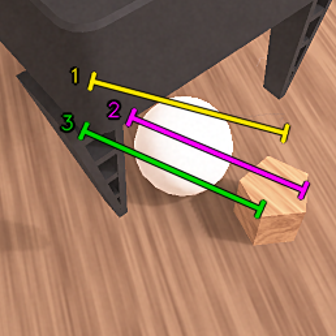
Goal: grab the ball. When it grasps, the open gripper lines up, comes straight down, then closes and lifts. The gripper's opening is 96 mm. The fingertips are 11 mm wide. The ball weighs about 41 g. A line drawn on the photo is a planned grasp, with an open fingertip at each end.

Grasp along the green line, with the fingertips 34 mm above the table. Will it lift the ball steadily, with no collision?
No.
